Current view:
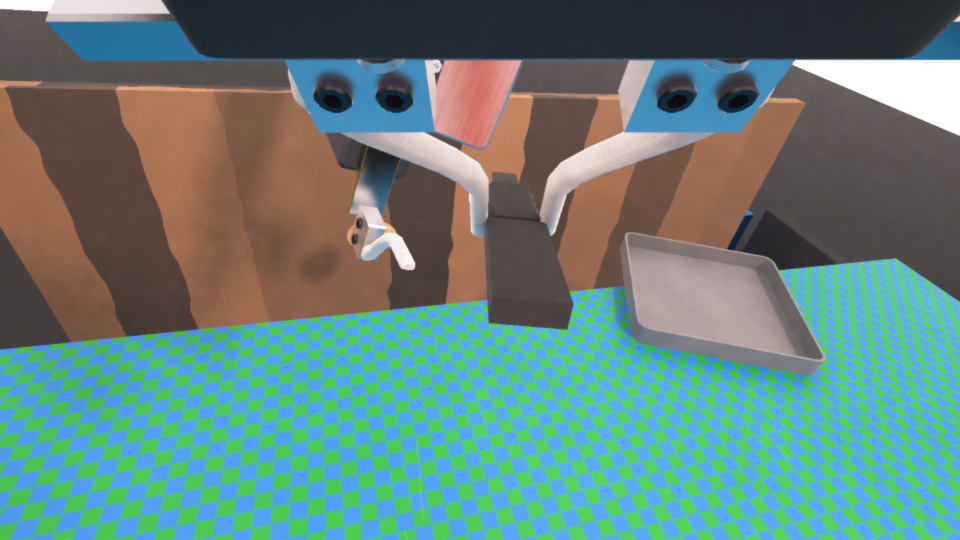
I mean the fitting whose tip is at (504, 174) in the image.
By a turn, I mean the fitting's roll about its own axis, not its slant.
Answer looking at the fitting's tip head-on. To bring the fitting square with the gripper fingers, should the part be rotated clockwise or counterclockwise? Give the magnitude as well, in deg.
clockwise, 6 degrees
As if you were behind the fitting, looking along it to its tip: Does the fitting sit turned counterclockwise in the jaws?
no
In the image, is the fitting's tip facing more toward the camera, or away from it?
away
